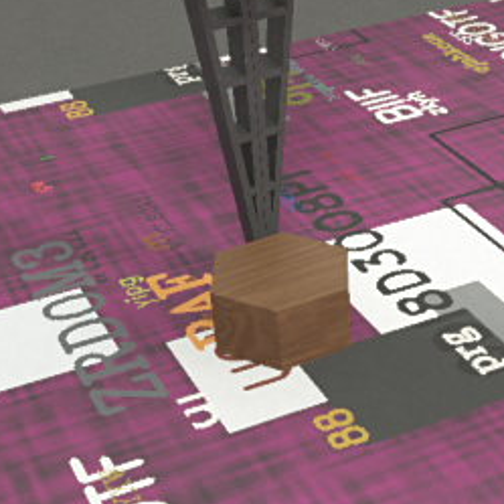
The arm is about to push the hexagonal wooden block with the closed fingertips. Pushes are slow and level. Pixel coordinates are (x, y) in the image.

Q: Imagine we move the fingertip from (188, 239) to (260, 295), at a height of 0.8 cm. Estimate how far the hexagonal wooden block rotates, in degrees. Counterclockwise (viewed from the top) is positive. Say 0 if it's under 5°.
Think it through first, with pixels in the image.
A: In the image, it goes mostly right.
The center of mass is at (282, 299). Projected to the push's height, it's at (283, 310).
The push's line passes through the center of mass.
Pushing right, through the center of mass, slides it with almost no turn.
Answer: 0
